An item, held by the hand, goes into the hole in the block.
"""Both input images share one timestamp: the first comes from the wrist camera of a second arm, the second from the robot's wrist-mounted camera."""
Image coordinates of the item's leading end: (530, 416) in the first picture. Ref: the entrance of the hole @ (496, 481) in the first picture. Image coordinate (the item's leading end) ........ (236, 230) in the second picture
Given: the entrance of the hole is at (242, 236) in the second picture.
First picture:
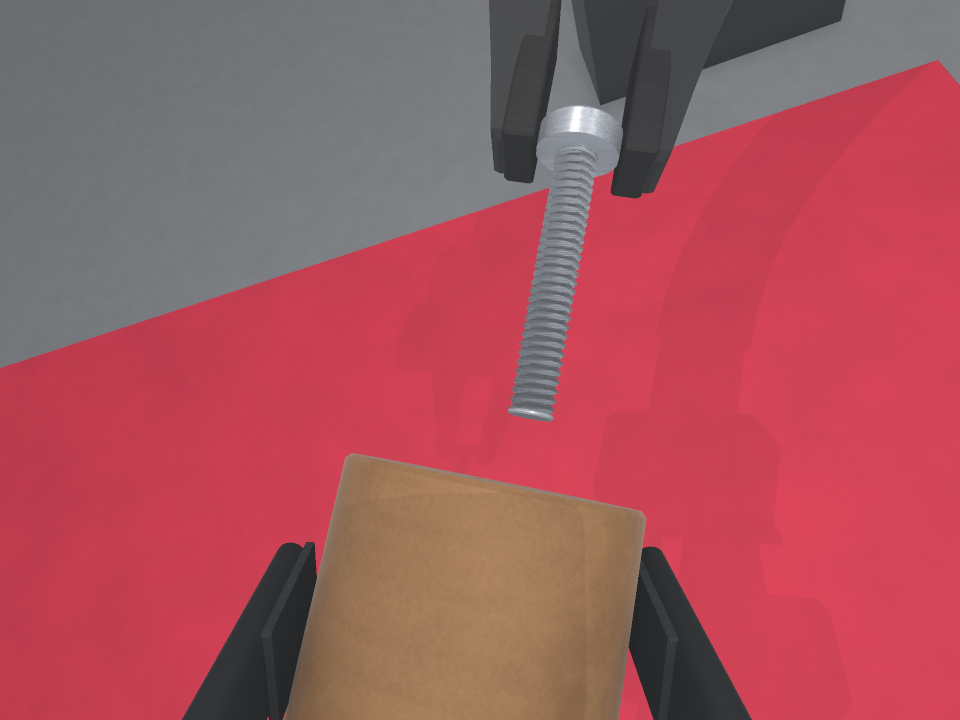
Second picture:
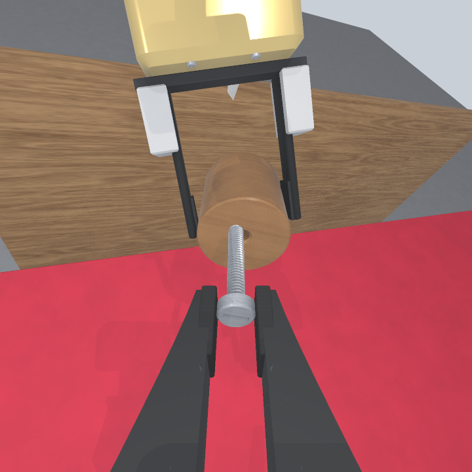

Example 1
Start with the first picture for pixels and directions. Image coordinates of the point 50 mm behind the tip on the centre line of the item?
(578, 148)

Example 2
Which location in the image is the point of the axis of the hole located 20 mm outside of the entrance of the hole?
(515, 378)

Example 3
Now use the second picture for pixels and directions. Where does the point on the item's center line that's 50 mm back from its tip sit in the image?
(236, 308)

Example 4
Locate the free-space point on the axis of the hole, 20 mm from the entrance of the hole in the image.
(243, 260)

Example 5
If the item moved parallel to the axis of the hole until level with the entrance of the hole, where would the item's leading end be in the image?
(236, 217)

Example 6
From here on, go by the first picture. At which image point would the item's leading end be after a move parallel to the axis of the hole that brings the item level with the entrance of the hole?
(517, 487)

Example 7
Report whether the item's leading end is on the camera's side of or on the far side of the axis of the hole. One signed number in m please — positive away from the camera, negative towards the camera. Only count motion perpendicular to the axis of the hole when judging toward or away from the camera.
-0.0143

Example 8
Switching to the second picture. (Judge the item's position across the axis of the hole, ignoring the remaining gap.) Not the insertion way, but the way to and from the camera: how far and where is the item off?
14.2 mm too close to the camera
